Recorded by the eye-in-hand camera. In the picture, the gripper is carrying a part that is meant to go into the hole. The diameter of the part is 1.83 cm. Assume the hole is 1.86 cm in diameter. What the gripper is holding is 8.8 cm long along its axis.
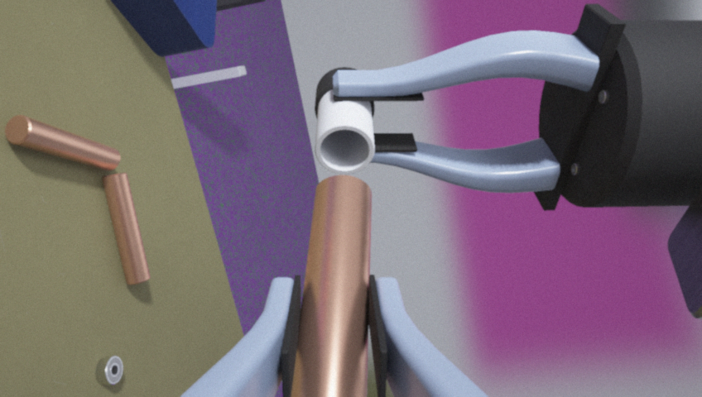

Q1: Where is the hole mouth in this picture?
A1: [344, 150]
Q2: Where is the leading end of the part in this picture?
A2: [343, 191]
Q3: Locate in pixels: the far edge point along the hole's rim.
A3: [344, 170]
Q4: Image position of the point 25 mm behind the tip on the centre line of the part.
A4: [339, 256]
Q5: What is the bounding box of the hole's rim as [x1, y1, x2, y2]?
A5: [320, 129, 369, 170]
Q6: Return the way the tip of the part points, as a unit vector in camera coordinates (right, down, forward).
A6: [0.05, -0.77, 0.63]
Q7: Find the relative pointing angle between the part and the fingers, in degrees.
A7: 34.0
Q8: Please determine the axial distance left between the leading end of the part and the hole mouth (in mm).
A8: 29.2
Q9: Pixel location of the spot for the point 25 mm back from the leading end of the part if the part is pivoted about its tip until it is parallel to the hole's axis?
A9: [343, 246]
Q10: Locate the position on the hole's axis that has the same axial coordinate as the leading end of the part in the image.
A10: [344, 200]
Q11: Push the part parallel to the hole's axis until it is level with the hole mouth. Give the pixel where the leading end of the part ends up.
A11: [343, 142]
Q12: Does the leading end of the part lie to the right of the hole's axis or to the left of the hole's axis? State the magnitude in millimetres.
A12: 0.4 mm left
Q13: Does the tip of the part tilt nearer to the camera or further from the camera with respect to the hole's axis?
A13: Nearer
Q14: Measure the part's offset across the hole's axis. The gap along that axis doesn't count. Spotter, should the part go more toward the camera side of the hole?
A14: No
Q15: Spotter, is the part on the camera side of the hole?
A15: Yes
